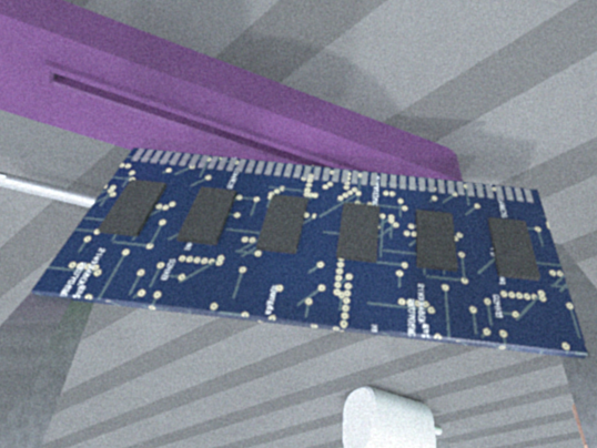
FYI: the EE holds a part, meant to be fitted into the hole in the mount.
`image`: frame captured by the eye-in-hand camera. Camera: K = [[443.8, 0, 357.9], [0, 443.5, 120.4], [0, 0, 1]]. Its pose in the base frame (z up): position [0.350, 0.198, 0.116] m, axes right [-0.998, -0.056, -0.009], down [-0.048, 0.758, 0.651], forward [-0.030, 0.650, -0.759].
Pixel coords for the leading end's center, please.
[333, 170]
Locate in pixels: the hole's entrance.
[254, 146]
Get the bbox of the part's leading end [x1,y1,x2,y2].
[143, 147, 527, 192]
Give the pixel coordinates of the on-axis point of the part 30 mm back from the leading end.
[309, 302]
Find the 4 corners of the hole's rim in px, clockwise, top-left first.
[59, 76], [411, 195], [407, 200], [59, 84]
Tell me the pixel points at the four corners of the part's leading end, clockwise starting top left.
[143, 147], [527, 187], [525, 192], [145, 153]
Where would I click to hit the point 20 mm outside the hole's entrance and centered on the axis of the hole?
[235, 215]
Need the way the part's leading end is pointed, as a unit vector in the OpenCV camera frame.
[0.08, -0.62, 0.78]
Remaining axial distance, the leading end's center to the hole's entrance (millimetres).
10.2 mm
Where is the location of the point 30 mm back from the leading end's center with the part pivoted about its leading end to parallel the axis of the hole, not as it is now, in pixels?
[323, 305]
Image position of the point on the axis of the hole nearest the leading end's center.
[245, 178]
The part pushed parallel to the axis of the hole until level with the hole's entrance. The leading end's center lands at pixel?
[335, 137]
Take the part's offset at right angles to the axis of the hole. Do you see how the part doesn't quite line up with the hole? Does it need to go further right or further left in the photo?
It needs to go further left.
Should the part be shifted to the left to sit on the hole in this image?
Yes
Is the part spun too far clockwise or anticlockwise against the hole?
anticlockwise
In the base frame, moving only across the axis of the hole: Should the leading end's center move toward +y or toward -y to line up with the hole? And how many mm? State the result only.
+y, 3.9 mm
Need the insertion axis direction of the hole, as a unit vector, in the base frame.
[0.00, 0.00, -1.00]
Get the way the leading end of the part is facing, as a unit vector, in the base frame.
[-0.08, 0.03, -1.00]
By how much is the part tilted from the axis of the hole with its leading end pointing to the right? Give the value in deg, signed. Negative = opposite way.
5
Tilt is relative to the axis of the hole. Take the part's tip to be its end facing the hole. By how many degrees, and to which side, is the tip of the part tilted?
5° to the right
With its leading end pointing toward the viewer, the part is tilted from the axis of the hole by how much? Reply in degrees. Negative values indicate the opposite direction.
-1
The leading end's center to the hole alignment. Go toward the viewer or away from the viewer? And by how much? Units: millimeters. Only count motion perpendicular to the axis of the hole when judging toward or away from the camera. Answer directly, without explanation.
away, 6.9 mm
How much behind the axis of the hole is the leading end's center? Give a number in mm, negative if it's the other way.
-6.9
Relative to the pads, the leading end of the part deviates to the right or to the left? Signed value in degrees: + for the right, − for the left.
7
